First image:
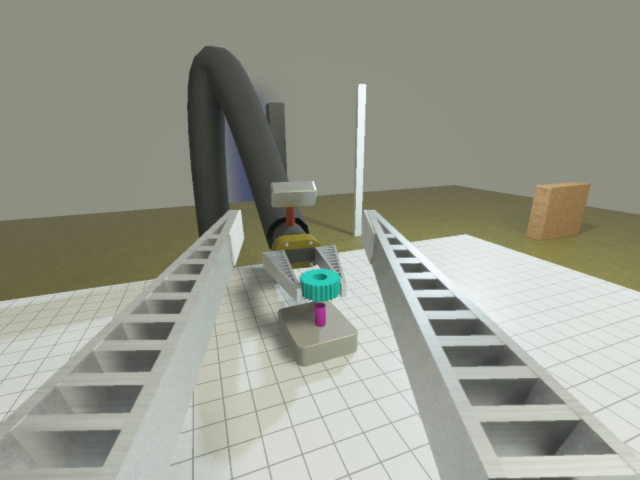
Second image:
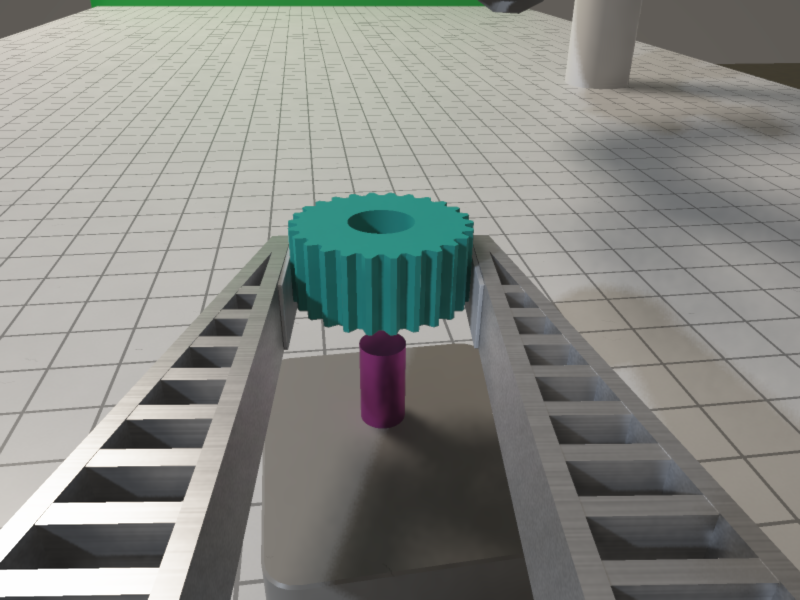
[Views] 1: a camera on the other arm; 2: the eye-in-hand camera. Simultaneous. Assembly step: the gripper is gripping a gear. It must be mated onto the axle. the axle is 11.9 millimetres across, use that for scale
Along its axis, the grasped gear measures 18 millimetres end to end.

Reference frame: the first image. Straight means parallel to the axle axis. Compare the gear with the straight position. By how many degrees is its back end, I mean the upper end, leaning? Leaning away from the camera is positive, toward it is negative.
-2°
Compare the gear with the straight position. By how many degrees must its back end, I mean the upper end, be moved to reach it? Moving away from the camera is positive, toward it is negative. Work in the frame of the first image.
+2°
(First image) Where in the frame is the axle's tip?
(320, 305)
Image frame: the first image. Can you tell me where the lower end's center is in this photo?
(320, 292)
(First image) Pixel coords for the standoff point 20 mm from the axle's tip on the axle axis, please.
(319, 288)
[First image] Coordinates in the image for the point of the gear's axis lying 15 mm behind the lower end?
(320, 279)
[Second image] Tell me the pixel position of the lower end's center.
(381, 290)
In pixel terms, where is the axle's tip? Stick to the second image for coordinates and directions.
(382, 342)
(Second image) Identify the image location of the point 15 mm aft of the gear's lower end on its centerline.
(381, 232)
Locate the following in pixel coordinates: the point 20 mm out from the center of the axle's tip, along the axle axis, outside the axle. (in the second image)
(382, 272)
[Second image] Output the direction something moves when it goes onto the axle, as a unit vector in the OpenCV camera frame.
[-0.01, 0.87, 0.49]
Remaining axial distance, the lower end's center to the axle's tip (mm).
15 mm
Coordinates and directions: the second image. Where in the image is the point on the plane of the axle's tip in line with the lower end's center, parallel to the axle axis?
(381, 344)
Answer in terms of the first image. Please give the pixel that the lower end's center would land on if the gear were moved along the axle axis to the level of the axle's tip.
(320, 304)
